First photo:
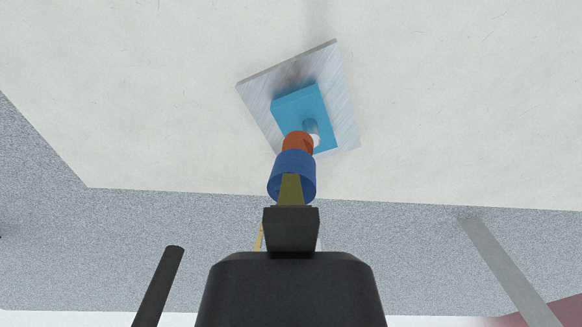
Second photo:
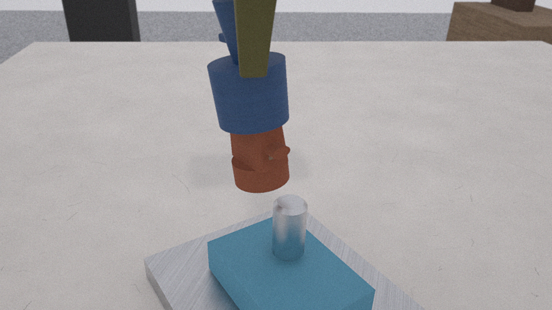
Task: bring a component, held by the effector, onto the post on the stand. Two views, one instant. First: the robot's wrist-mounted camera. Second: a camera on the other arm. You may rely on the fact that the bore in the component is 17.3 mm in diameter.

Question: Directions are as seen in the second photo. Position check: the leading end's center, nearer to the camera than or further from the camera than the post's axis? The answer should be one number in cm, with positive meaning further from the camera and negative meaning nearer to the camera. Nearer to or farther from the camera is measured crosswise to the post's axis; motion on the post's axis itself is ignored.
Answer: 0.38
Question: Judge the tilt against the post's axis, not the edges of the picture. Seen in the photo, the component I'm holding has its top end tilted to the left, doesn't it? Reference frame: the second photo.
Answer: Yes
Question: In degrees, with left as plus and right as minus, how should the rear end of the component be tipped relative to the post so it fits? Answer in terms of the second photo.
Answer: -8°
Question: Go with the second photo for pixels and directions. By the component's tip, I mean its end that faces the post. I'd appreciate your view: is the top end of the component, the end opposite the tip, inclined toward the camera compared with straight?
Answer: No
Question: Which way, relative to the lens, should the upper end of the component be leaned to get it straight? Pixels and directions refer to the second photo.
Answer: Toward the lens
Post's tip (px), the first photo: (311, 142)
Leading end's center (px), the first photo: (298, 143)
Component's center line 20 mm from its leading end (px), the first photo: (296, 157)
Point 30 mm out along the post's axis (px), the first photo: (314, 164)
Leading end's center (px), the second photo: (262, 178)
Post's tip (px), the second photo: (290, 201)
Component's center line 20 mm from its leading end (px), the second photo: (257, 141)
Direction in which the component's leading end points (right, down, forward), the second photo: [0.10, 0.89, 0.45]
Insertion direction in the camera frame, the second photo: [-0.03, 0.88, 0.48]
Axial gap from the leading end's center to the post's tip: 1.00 cm
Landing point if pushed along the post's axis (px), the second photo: (262, 196)
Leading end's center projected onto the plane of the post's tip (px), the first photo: (298, 136)
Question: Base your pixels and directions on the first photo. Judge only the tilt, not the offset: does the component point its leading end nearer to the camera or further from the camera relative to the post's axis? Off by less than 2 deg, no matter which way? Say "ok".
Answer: Further
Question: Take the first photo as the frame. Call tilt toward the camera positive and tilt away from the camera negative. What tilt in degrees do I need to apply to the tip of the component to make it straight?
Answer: +4°
